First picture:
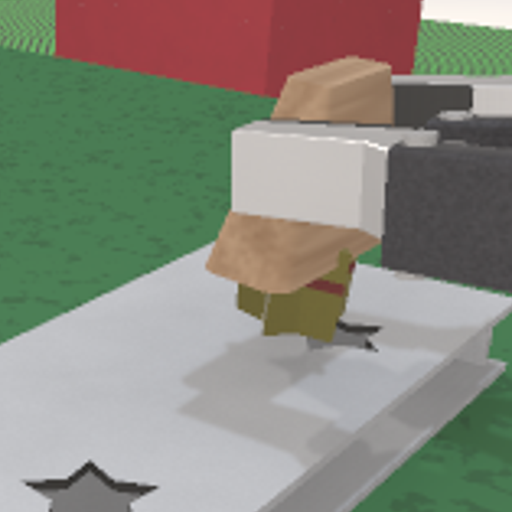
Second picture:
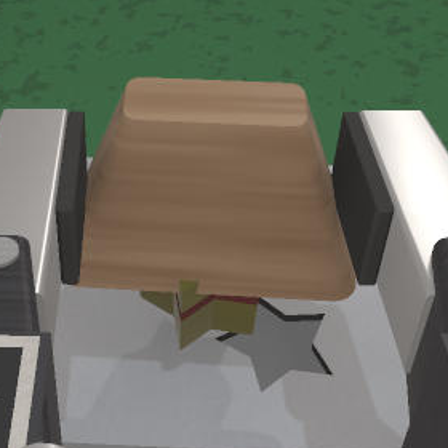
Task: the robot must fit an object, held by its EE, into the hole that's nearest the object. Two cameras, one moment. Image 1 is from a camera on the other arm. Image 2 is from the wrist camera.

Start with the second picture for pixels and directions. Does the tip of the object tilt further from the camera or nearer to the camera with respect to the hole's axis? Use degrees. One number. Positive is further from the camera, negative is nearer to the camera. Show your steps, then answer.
If it were straight, the object would be seen about 39° from end-on
It's seen about 34° from end-on
Its back end leans 39 - 34 = 5° nearer to the camera, so its tip points further from the camera
Final answer: 5
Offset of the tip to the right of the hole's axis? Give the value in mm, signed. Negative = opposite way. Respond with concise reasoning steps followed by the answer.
Tip at [201, 302], hole at [277, 341]
Gap along the axis ≈ 6.4 mm
Pushed straight in, it lands at [200, 324]
Its miss has a component of 78.8 px to the left
Scale that way ≈ 5.49 px/mm
Offset = 78.8 / 5.49 = 14.4 mm
Final answer: -14.4
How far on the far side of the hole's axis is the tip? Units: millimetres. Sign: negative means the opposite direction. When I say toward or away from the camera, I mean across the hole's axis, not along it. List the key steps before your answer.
The second picture: tip at [201, 302], hole at [277, 341]
The first picture: tip at [290, 320], hole at [334, 332]
Let g be the gap along the axis, d the offset away from the second picture's camera, and s the offset to the right in the second picture
s ≈ -14.3 mm
In the second picture it looks 4.0 mm out along the axis: 0.6 g + 0.8 d + 0.06 s = 4.0
In the first picture it looks 1.5 mm out along the axis: 0.93 g + 0.19 d + 0.32 s = 1.5
Solving: g = 6.3 mm, d = 1.4 mm
Final answer: 1.4
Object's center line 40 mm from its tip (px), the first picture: [331, 120]
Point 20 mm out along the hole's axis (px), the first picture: [346, 239]
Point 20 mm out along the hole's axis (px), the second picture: [290, 268]
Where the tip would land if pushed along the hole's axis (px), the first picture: [287, 350]
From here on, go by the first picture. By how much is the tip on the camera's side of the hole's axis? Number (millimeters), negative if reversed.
11.6
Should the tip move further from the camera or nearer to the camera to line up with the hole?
Further
